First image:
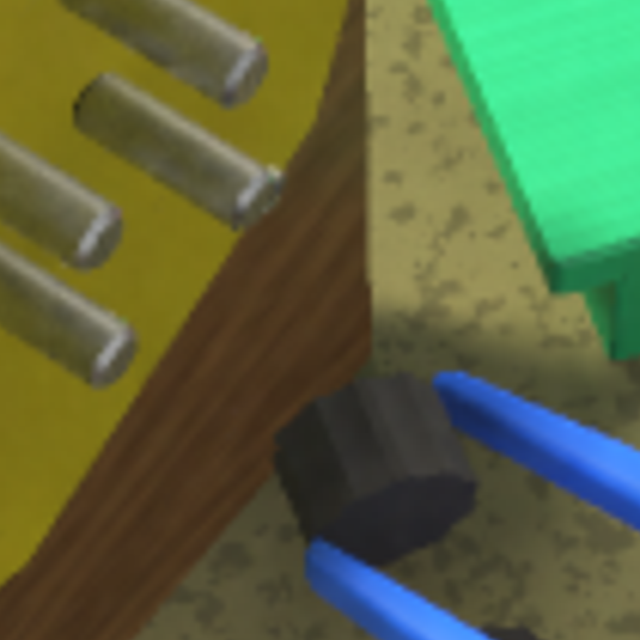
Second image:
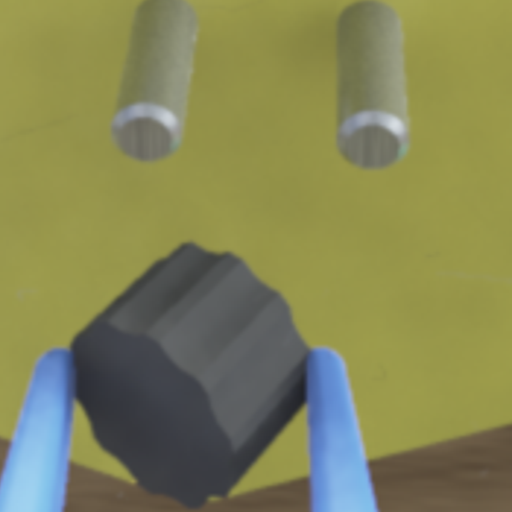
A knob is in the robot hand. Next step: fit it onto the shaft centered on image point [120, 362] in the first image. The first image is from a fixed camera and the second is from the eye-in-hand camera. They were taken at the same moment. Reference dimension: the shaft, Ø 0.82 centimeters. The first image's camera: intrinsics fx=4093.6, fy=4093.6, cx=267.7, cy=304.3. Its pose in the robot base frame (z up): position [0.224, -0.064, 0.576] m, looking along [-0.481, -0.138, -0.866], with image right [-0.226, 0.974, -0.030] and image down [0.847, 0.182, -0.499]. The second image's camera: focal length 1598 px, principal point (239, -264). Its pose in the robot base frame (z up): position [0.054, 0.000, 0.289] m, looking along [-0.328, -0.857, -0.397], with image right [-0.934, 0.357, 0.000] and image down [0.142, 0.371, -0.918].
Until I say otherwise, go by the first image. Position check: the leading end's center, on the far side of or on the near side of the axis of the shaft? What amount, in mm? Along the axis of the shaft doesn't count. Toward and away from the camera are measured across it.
8 mm to the far side
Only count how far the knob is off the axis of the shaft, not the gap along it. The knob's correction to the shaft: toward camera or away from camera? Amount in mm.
Toward camera, 8 mm.
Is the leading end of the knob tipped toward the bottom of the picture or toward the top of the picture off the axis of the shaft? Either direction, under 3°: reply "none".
up
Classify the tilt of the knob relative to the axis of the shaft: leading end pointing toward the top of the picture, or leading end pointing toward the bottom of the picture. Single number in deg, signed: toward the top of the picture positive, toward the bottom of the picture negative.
30
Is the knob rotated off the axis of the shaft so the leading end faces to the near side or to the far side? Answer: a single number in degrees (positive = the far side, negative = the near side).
13
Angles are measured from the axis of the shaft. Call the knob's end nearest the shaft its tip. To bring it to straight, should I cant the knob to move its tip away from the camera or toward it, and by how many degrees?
Tip toward the camera, 13°
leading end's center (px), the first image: (353, 423)
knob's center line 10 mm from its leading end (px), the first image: (385, 497)
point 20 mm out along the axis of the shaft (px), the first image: (262, 455)
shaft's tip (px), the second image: (145, 138)
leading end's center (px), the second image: (230, 330)
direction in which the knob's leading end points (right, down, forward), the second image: [0.58, -0.33, 0.74]
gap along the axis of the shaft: 24 mm
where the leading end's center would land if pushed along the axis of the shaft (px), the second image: (242, 174)
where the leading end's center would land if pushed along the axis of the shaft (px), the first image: (182, 313)
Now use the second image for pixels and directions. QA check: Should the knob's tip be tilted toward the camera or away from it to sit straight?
The tip should be tilted 5° away from the camera.
